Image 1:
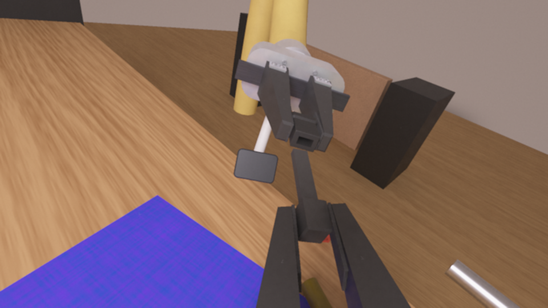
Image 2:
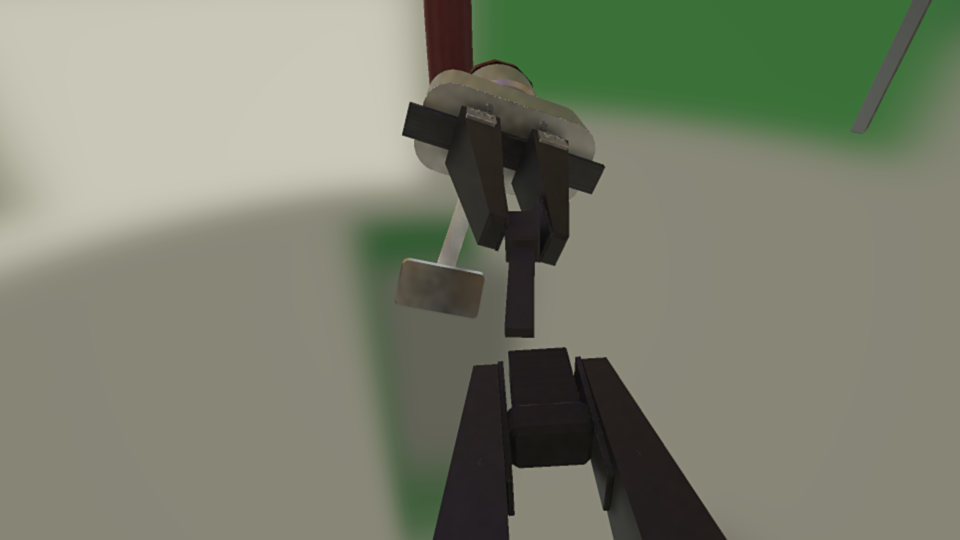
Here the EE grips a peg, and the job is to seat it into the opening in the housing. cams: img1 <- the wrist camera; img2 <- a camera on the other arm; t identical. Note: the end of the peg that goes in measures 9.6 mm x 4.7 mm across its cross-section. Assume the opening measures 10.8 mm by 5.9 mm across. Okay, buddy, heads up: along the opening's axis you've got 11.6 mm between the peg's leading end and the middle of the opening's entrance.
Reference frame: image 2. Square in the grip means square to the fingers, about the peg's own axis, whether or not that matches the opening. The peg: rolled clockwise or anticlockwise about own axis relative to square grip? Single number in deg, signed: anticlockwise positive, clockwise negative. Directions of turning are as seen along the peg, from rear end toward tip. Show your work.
Across its tip, its midline runs from (504, 332) to (534, 333)
Square in the fingers, that would run from (505, 329) to (533, 336)
So it's rolled about 22° clockwise
Answer: -22

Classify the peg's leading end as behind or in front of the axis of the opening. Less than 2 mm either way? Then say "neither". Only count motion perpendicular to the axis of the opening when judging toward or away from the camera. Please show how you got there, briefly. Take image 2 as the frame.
Image 2: tip at (519, 333), opening at (537, 363)
Image 1: tip at (299, 152), opening at (304, 141)
Let g be the gap along the axis, d the offset away from image 2's camera, and s the offset to the right in image 2
s ≈ -4.0 mm
In image 2 it looks 10.4 mm out along the axis: 0.7 g - 0.71 d - 0.01 s = 10.4
In image 1 it looks -5.1 mm across the axis (right is positive): 0.61 d + 0.79 s = -5.1
Solving: g = 11.6 mm, d = -3.2 mm
Answer: in front

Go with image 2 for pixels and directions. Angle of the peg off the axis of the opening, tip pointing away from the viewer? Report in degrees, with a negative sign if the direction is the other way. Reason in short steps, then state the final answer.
Tip at (519, 333)
50 mm back along its center line: (522, 236)
If it were straight, that would be at (508, 255)
The difference has a component of 17.7 px toward the viewer
At about 2.13 px/mm, that's 17.7 / 2.13 = 8.3 mm
Its rear end leans asin(8.3 / 50) = 10° that way, so its tip points away from the viewer
Answer: 10

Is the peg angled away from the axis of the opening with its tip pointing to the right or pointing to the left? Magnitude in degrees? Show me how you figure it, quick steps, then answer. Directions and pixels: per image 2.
Tip at (519, 333)
50 mm back along its center line: (522, 236)
If it were straight, that would be at (508, 255)
The difference has a component of 16.7 px to the right
At about 2.45 px/mm, that's 16.7 / 2.45 = 6.8 mm
Its rear end leans asin(6.8 / 50) = 8° that way, so its tip points to the left
Answer: 8° left
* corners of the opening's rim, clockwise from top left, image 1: (298, 136), (313, 140), (310, 147), (295, 143)
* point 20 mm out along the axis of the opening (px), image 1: (308, 157)
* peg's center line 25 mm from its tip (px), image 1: (304, 182)
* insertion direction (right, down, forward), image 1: [0.00, -0.53, 0.85]
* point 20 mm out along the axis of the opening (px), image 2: (530, 322)
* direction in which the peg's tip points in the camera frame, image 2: [-0.09, 0.68, -0.73]
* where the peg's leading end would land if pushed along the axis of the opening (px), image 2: (522, 358)
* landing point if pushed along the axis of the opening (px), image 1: (297, 143)
